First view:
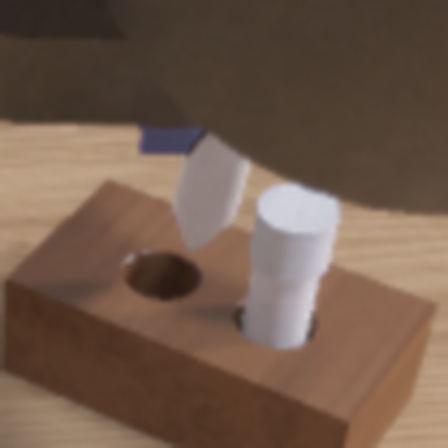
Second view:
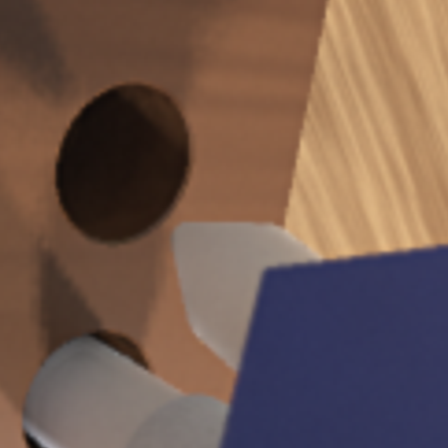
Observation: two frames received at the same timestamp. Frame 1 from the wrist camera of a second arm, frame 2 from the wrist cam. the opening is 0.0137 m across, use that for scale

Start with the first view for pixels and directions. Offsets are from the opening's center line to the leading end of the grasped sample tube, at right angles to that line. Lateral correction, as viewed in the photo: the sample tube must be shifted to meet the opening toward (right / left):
Left

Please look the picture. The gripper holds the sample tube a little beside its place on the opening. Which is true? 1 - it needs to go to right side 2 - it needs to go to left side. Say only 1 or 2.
2

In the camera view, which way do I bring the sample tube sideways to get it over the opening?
To the left

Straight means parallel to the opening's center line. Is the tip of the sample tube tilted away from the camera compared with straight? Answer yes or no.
yes

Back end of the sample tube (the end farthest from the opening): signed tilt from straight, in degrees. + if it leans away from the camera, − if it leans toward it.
-8°

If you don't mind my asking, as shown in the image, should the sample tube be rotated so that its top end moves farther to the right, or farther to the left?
Its top end should move 5° farther to the left.

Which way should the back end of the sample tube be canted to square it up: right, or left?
It should be canted left.

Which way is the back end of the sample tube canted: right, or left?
It's canted right.
